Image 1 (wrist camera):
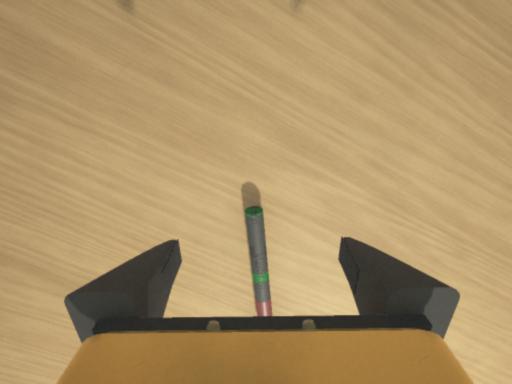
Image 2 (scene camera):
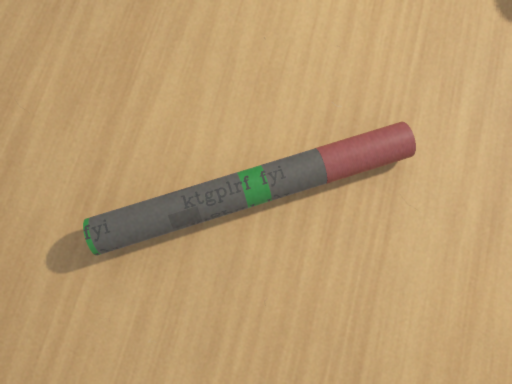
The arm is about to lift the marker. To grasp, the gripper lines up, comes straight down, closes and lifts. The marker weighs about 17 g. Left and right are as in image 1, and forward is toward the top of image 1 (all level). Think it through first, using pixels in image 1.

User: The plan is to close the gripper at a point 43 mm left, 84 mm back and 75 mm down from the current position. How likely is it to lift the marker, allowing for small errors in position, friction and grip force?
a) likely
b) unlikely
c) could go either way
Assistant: Open fingertips: (167, 273) and (261, 272)
Their height above the table: 9 mm
Way in: a finger hits the marker at (262, 283).
Answer: b
